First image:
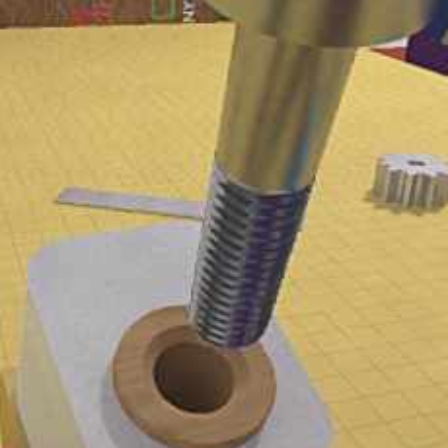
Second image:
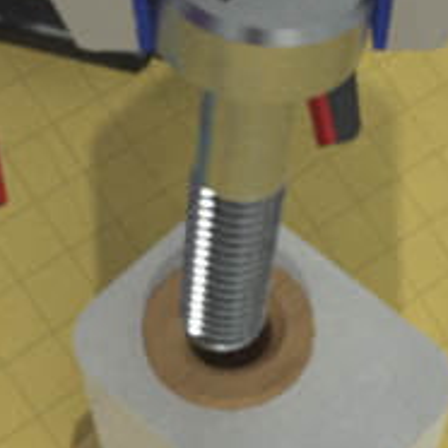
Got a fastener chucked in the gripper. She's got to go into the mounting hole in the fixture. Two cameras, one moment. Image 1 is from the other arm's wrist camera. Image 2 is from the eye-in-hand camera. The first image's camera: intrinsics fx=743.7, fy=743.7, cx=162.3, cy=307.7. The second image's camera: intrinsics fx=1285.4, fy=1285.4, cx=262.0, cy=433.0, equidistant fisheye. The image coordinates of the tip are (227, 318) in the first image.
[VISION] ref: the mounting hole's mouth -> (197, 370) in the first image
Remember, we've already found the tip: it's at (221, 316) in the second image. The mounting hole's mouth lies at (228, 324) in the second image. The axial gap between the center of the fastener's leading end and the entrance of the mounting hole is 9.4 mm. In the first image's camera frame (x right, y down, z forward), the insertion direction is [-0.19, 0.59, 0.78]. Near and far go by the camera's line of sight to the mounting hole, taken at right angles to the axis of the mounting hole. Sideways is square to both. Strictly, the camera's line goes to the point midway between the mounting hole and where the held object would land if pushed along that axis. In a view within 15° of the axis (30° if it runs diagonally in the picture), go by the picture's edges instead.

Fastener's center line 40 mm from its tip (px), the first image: (281, 97)
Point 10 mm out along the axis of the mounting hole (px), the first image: (213, 332)
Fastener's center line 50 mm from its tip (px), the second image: (255, 54)
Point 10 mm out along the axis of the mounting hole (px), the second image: (226, 289)
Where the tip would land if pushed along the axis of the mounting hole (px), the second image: (222, 348)
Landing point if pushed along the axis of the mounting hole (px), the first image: (211, 353)
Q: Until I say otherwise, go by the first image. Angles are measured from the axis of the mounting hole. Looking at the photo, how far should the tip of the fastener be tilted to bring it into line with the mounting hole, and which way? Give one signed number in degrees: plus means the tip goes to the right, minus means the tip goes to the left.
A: -6°
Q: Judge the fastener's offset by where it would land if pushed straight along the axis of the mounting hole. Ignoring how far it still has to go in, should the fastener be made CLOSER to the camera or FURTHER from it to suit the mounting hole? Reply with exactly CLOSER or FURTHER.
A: CLOSER
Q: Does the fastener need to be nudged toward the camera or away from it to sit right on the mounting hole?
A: Toward it
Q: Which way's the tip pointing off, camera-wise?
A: Away from the camera.
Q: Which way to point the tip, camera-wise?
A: Toward the camera.
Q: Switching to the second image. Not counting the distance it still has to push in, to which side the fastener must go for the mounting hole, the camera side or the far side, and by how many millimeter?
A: To the far side, 4 mm.
